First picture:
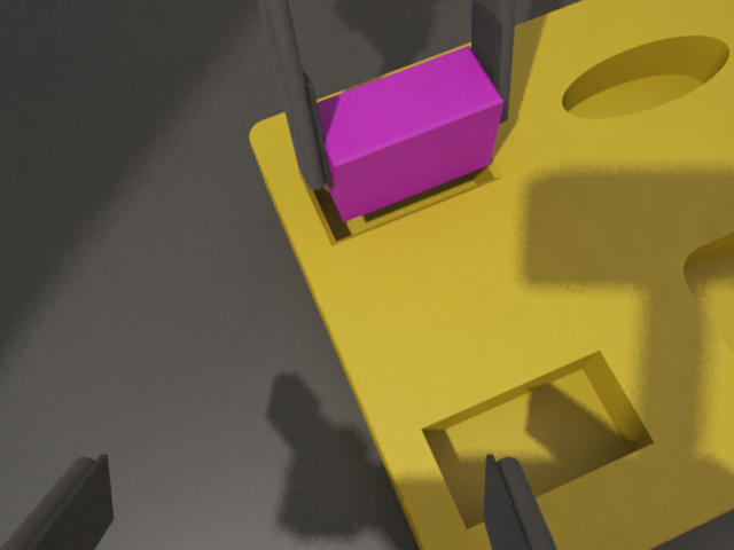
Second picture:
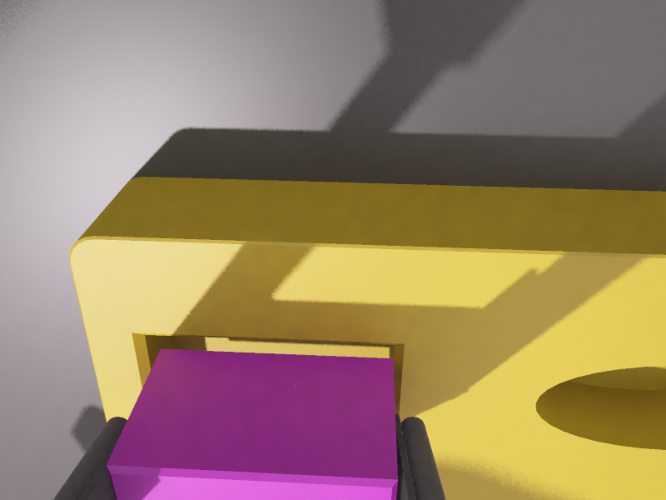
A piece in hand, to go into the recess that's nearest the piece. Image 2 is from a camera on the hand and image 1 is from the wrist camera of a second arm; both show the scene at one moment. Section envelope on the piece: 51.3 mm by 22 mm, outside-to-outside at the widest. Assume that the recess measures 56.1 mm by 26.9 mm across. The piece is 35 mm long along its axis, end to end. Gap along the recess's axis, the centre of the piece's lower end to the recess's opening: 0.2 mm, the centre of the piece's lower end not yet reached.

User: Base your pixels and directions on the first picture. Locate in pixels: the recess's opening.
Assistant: (399, 173)
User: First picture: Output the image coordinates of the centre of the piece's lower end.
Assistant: (403, 167)
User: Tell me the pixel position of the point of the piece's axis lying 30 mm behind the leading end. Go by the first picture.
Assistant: (404, 111)
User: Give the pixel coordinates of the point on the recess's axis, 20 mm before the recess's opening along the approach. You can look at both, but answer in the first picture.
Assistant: (399, 137)
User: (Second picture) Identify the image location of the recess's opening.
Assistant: (269, 391)
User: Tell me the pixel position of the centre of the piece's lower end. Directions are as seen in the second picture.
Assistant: (278, 388)
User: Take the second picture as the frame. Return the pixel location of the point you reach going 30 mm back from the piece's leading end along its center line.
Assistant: (257, 497)
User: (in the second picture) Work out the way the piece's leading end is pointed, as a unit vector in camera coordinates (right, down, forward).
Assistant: [0.06, -0.49, 0.87]
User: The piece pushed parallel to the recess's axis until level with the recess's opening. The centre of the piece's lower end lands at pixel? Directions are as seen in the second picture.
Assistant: (278, 388)
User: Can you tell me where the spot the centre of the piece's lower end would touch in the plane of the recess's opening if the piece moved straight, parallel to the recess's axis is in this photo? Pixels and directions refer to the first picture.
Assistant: (403, 168)
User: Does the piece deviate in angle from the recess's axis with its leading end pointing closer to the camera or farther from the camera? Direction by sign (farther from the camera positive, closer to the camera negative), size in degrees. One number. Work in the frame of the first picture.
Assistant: +0.1
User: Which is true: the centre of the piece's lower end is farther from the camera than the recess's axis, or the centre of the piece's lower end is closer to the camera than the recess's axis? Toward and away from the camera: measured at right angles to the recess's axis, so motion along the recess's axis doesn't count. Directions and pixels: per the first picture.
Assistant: Farther
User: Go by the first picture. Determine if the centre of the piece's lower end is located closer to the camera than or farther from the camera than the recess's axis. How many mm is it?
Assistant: Farther, 1.9 mm
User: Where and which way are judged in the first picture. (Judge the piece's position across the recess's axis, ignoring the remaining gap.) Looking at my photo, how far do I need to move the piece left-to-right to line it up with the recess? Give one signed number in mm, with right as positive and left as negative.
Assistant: -1.4 mm
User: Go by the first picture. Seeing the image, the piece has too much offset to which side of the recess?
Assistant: The right
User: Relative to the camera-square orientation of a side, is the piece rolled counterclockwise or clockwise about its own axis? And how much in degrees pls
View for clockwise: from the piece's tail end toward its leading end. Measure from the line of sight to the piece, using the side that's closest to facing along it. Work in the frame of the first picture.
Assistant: Counterclockwise, 24.5 degrees
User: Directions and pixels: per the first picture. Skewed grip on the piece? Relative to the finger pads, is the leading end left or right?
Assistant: Right
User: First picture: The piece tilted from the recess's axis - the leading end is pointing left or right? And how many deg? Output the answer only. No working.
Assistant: Left, 0.1 degrees
